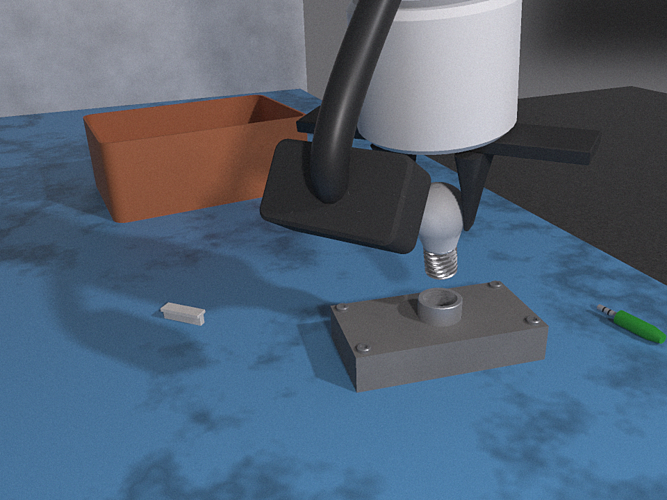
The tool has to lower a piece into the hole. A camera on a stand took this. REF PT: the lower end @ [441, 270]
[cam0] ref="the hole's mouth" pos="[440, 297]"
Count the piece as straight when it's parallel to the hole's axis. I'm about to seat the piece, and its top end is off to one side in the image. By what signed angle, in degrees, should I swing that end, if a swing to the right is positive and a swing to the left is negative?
4°

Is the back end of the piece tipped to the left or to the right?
left

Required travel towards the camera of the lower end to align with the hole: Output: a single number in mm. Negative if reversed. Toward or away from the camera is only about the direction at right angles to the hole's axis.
4.8

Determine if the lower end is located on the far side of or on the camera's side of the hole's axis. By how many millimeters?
far side, 4.8 mm

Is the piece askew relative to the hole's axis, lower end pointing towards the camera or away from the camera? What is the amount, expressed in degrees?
away, 11°

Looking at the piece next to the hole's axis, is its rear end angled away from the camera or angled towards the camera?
towards

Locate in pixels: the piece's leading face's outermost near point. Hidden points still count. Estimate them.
[440, 279]

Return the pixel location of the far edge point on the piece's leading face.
[441, 261]

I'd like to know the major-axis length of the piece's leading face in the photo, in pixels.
30 px

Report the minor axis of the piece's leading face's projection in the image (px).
18 px

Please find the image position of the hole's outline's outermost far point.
[440, 289]

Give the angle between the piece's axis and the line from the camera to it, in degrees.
53°

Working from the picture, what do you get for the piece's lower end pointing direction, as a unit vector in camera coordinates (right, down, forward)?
[0.14, 0.81, 0.57]

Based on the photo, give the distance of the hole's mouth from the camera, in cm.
33.1 cm

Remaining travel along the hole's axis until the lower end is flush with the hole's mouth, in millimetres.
13.3 mm

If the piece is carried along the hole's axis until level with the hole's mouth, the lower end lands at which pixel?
[440, 293]
